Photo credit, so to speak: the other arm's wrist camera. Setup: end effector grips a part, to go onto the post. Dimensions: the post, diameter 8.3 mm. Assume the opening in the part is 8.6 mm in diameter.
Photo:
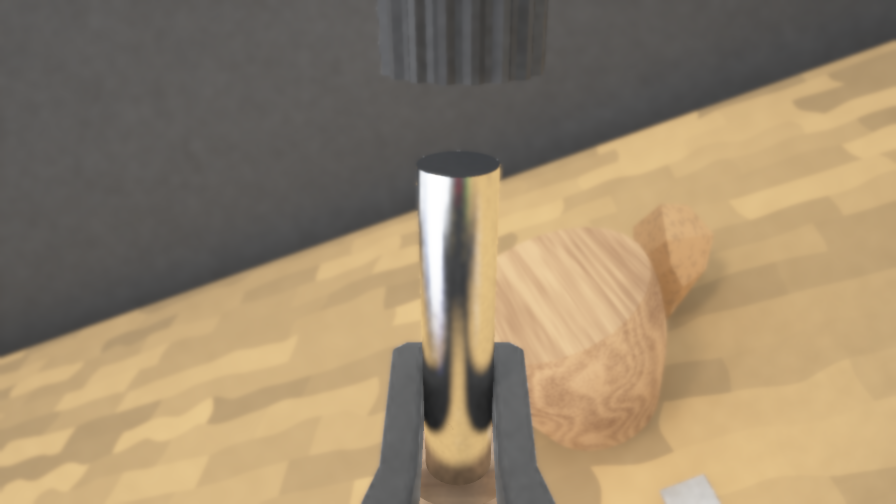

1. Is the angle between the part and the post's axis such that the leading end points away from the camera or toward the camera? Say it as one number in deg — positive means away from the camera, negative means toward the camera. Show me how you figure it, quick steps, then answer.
If it were straight, the part would be seen about 80° from end-on
It's seen about 81° from end-on
Its back end leans 81 - 80 = 1° away from the camera, so its leading end points toward the camera
Final answer: -1

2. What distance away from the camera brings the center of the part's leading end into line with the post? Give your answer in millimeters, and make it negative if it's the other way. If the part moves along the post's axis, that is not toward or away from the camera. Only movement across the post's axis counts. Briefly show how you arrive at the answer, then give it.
Leading end at (462, 69), post at (458, 163)
Gap along the axis ≈ 9.3 mm
Pushed straight on, it lands at (461, 170)
Its miss has a component of 6.9 px toward the camera
Scale that way ≈ 3.4 px/mm
Offset = 6.9 / 3.4 = 2.0 mm
Final answer: 2.0
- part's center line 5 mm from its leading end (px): (462, 9)
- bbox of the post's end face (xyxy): [416, 150, 500, 177]
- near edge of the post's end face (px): (458, 177)
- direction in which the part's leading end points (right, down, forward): [0.00, 0.90, 0.43]
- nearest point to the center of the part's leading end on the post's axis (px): (458, 65)
